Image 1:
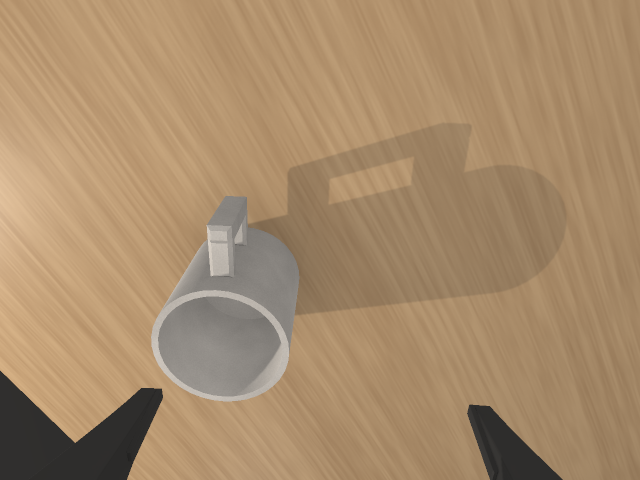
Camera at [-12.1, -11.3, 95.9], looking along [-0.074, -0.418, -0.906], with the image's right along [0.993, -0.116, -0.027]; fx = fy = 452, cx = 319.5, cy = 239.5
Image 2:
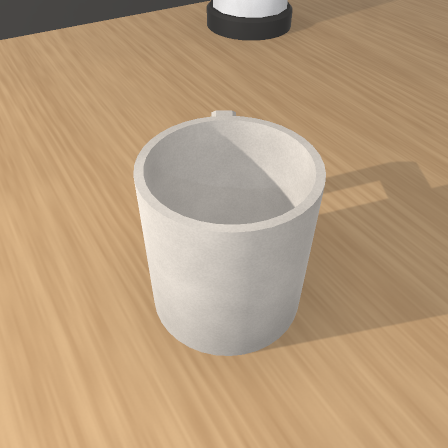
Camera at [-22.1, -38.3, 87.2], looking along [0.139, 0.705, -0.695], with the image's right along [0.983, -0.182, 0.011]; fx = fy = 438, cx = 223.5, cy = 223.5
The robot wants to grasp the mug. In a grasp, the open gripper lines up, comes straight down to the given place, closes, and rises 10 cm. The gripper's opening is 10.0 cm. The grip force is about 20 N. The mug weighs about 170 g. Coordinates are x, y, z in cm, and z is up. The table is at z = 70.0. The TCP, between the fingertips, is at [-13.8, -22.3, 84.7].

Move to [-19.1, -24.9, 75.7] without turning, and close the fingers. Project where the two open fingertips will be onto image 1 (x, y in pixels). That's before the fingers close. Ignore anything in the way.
[138, 314] and [322, 323]

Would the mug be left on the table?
No.

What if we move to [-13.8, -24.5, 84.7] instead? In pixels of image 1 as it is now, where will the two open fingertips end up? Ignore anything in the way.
[180, 442] and [466, 457]

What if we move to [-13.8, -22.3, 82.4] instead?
[184, 348] and [450, 362]

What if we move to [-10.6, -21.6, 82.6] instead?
[264, 328] and [542, 342]

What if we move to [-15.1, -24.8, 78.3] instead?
[197, 335] and [404, 346]

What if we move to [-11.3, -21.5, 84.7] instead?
[233, 369] and [548, 386]

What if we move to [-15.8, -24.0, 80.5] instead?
[162, 354] and [393, 366]
